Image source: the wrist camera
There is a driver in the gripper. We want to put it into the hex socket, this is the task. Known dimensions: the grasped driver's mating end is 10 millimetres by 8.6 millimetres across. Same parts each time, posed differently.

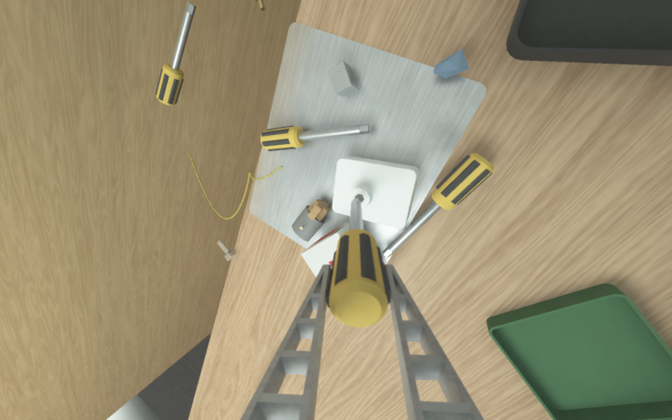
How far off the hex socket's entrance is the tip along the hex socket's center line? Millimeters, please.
Unclear from this far: roughly 0 to 22 mm. A closer look would help.

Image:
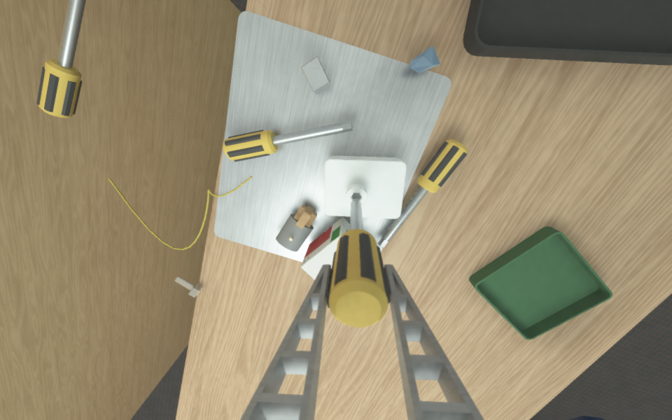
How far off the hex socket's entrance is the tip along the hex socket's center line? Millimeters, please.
Unclear from this far: roughly 0 to 21 mm. A closer look would help.

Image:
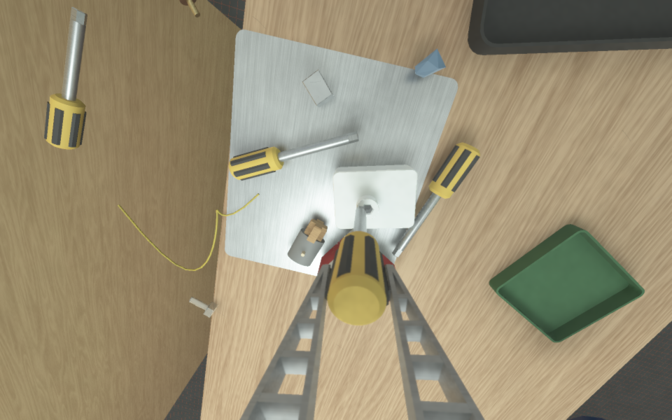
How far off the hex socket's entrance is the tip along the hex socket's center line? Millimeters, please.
Unclear from this far: roughly 0 to 11 mm. A closer look would help.

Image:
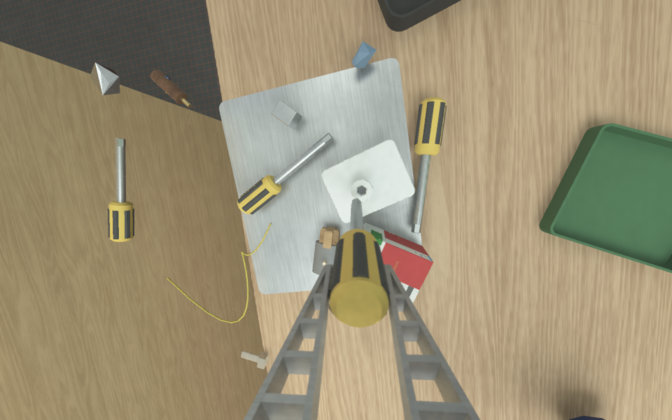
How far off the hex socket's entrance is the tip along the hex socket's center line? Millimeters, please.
Unclear when looking along the axis: roughly 0 to 20 mm. A side view would help.

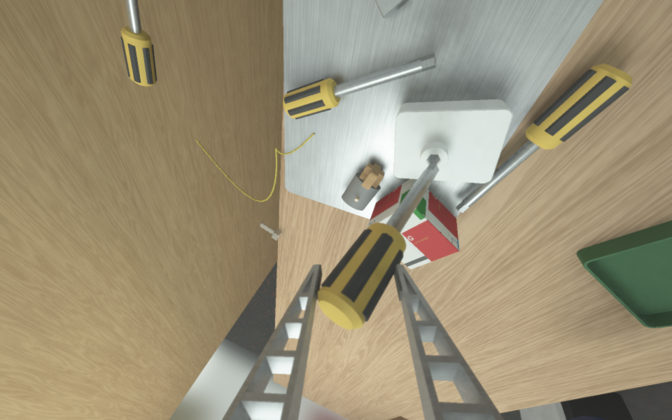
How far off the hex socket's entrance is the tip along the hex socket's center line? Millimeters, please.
12 mm

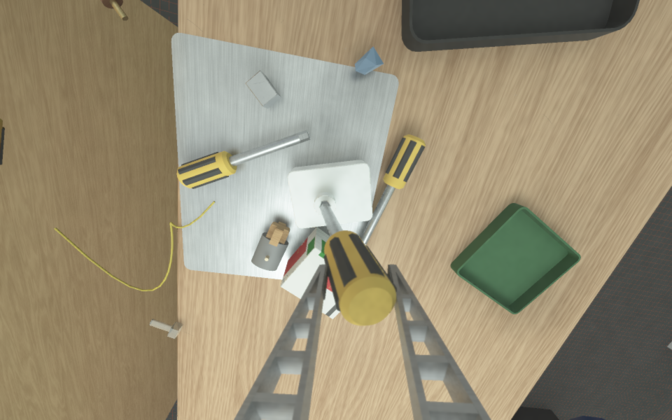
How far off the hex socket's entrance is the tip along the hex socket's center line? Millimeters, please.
Unclear from this far: roughly 0 to 14 mm. A closer look would help.

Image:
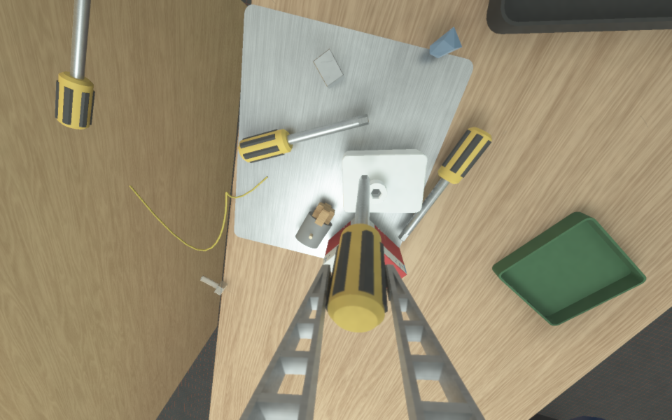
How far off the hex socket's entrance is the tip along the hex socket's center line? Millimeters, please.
Unclear from this far: roughly 0 to 21 mm. A closer look would help.

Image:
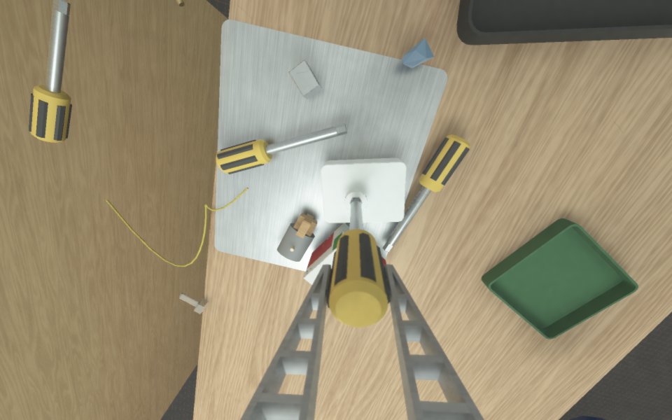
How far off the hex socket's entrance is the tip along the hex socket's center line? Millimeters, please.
Unclear from this far: roughly 0 to 9 mm. A closer look would help.
